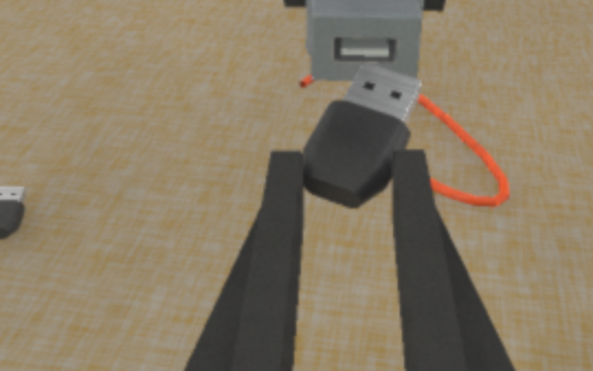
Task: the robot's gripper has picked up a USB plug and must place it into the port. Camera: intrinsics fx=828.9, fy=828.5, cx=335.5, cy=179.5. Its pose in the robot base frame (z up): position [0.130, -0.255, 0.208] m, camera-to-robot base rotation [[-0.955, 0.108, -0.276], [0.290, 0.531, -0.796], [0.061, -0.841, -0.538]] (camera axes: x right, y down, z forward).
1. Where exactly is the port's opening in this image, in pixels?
[365, 49]
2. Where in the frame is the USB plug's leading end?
[391, 78]
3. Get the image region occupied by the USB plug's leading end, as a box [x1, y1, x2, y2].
[361, 61, 422, 96]
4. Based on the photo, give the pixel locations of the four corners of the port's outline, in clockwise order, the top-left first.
[334, 37], [397, 38], [395, 62], [333, 60]
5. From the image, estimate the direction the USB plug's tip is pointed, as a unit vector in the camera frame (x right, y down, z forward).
[0.38, -0.73, 0.57]
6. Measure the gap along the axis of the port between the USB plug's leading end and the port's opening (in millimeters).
11.1
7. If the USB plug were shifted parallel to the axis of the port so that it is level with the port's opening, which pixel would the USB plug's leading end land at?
[389, 54]
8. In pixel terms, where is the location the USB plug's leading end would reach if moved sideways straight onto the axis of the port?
[366, 73]
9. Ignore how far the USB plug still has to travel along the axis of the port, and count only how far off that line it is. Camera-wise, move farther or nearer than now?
Nearer
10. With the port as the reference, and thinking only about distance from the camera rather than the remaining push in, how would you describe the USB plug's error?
Further from the camera than the target
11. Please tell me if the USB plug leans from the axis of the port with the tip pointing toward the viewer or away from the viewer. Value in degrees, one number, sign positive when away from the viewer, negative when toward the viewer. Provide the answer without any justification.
-16.5
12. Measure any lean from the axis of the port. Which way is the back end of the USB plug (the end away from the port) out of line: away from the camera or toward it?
Away from the camera
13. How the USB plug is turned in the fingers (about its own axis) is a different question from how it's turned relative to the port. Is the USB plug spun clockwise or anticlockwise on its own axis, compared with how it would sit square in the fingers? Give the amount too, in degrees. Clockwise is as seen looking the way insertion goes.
3.4° clockwise
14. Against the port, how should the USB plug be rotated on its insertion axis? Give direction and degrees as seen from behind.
Anticlockwise 4.9°
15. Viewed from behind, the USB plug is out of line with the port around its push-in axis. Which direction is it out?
Clockwise
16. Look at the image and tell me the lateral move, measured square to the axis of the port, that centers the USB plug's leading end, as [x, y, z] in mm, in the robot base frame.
[4.7, -1.5, 0.7]
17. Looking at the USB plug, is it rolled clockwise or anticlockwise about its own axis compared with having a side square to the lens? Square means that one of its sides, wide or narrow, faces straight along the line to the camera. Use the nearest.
anticlockwise
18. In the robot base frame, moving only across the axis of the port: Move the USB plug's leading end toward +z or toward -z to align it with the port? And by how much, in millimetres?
0.7 mm +z
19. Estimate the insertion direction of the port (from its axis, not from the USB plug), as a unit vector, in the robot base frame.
[-0.30, -0.95, 0.01]
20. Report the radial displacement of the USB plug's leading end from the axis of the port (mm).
5.0
